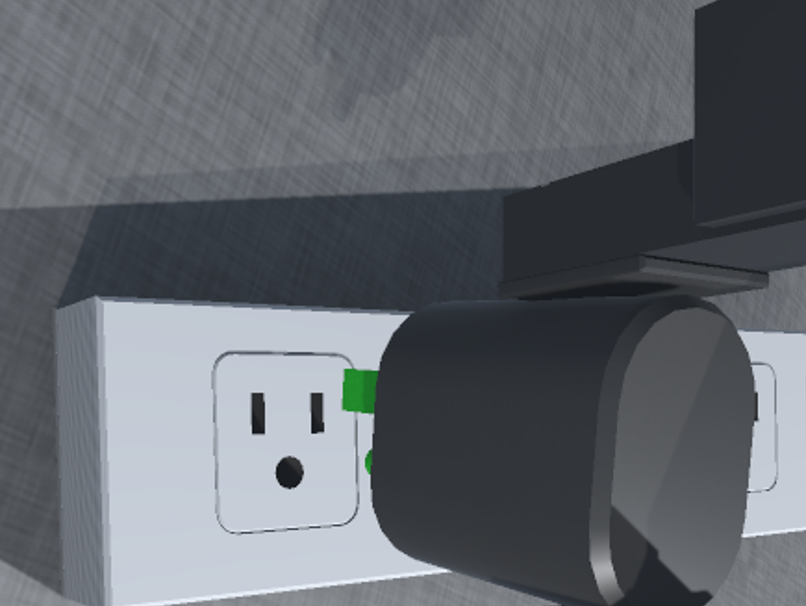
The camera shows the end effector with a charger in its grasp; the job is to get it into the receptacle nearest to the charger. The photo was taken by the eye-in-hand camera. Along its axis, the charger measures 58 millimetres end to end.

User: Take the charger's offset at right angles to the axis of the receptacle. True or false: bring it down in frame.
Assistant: True
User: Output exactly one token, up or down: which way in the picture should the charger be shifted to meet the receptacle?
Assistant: down
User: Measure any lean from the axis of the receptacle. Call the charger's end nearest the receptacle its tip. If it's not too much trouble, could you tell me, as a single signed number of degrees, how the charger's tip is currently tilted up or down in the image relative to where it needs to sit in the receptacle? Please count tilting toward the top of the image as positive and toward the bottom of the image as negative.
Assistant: +5.8°
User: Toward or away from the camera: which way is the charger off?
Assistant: Toward the camera
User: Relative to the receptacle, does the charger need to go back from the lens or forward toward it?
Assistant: Back from the lens, 4.4 mm.
